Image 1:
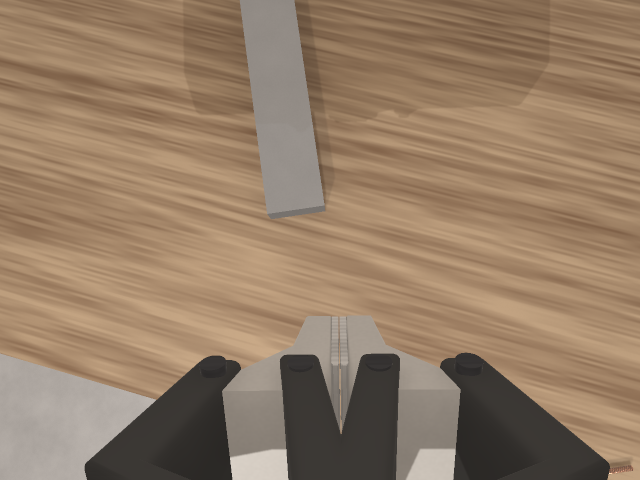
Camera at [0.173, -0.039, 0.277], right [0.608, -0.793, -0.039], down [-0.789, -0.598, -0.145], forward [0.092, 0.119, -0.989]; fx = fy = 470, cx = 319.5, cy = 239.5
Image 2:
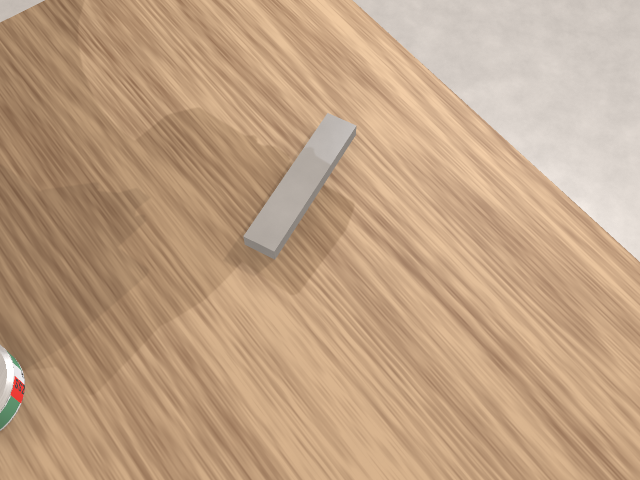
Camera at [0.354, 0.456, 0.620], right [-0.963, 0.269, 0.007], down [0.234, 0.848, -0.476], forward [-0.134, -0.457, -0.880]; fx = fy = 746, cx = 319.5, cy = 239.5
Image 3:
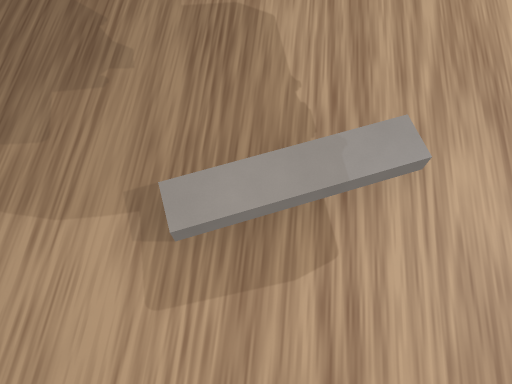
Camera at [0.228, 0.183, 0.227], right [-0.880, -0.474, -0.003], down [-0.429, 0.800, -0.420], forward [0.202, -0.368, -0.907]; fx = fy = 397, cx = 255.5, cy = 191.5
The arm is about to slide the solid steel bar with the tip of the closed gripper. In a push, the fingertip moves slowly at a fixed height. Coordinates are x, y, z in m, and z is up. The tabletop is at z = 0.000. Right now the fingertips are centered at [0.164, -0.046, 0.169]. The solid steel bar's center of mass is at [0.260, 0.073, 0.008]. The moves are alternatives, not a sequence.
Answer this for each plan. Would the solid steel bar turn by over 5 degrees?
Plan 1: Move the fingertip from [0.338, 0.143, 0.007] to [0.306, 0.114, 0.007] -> No.
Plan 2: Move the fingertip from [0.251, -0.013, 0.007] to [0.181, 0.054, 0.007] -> Yes.
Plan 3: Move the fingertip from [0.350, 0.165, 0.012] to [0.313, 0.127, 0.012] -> No.
